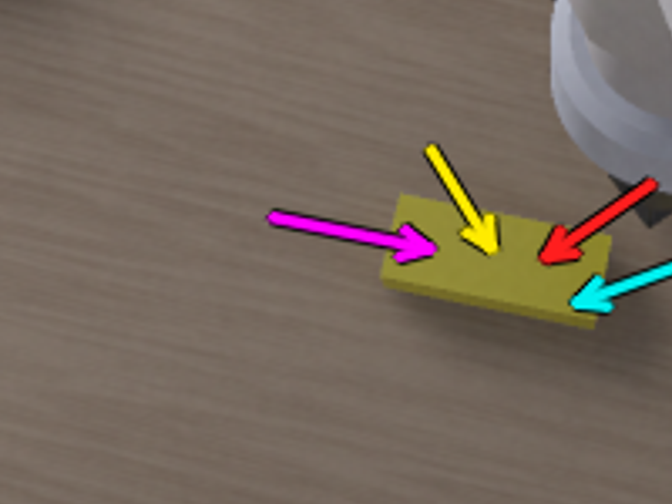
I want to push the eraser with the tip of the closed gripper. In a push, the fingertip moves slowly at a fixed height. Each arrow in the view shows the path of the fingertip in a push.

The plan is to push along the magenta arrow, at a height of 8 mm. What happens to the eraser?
It slides along with almost no turn.
